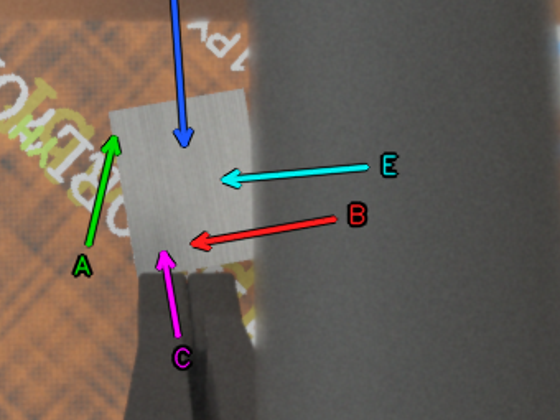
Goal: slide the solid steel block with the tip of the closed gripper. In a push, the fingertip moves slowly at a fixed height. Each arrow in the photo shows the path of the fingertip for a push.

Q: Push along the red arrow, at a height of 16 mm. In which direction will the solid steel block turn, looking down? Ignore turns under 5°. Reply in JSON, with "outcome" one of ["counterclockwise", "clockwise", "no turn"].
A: {"outcome": "clockwise"}
